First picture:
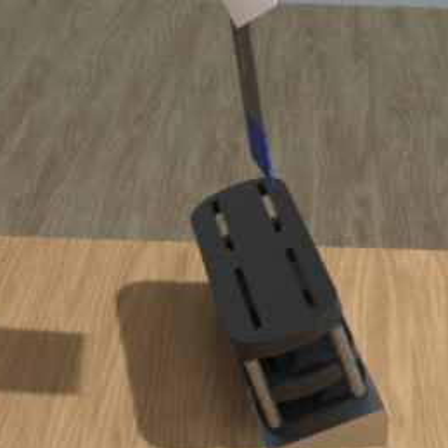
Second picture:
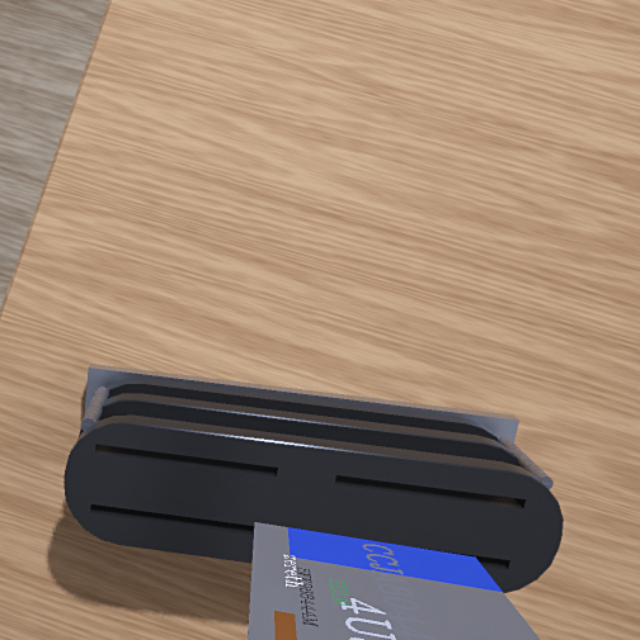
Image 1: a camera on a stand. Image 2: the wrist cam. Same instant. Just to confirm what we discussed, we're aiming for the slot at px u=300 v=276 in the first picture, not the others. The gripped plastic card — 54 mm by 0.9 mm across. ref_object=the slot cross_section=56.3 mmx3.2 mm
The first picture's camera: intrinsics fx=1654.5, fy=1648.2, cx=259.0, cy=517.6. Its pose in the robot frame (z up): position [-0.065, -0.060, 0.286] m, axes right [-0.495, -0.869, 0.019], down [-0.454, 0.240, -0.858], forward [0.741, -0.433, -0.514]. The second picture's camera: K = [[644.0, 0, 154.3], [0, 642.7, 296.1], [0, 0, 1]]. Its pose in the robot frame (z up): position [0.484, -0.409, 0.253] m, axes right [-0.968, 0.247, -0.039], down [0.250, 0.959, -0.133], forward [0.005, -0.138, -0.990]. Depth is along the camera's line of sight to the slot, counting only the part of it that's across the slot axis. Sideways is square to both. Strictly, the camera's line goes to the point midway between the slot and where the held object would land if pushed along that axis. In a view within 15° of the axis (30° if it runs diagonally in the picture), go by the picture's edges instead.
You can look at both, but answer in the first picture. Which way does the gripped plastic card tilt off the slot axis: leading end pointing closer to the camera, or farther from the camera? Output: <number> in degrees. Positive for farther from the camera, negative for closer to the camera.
-7
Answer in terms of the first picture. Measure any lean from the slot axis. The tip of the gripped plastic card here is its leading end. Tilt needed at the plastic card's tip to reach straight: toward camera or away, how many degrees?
Away, 7°
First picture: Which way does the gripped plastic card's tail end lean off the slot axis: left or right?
Right
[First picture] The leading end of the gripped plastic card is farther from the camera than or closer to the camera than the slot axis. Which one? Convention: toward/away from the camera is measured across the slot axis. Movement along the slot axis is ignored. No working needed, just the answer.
Farther
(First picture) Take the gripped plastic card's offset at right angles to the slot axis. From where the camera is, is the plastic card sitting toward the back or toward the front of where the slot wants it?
back
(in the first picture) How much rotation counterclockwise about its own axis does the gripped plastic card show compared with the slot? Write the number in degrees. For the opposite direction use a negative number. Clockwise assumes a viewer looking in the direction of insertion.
2
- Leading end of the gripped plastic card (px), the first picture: (262, 170)
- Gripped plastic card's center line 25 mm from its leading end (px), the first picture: (252, 103)
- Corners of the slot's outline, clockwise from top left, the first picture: (283, 249), (291, 246), (317, 305), (309, 308)
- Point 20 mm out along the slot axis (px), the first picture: (282, 229)
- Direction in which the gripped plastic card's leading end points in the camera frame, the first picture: [0.15, 0.89, 0.42]
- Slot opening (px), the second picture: (429, 491)
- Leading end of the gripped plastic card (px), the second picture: (361, 540)
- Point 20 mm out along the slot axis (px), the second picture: (454, 529)
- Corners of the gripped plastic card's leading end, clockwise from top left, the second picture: (260, 522), (469, 555), (468, 559), (259, 526)
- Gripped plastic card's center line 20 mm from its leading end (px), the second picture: (374, 574)
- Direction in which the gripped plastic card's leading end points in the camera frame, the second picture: [0.17, 0.00, 0.98]
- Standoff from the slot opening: 32.9 mm
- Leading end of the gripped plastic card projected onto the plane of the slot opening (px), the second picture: (336, 476)
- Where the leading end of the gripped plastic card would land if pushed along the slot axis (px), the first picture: (290, 247)
